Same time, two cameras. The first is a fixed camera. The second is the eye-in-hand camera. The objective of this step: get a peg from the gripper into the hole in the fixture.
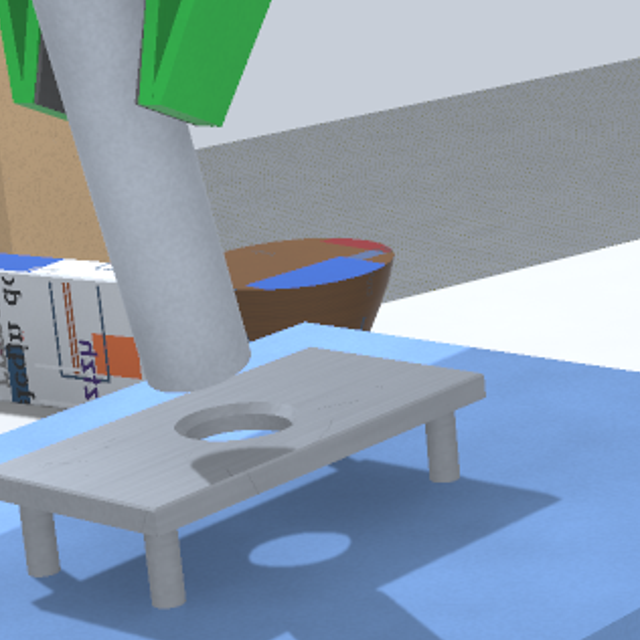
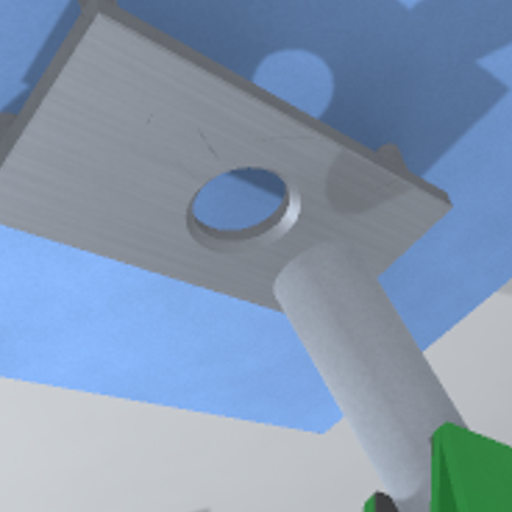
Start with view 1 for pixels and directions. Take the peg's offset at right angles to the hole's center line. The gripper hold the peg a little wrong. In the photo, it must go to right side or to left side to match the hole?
Right side

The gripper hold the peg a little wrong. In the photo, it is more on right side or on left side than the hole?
Left side

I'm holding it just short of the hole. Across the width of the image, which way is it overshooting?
To the left.

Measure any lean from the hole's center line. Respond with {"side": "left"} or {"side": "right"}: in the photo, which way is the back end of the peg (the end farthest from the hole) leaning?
{"side": "left"}

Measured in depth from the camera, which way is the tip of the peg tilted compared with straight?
Away from the camera

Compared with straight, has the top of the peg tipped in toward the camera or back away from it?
It has tipped 10 degrees in toward the camera.

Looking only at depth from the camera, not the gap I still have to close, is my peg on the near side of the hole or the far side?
It's on the near side.

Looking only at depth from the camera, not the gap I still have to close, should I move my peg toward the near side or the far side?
Toward the far side.
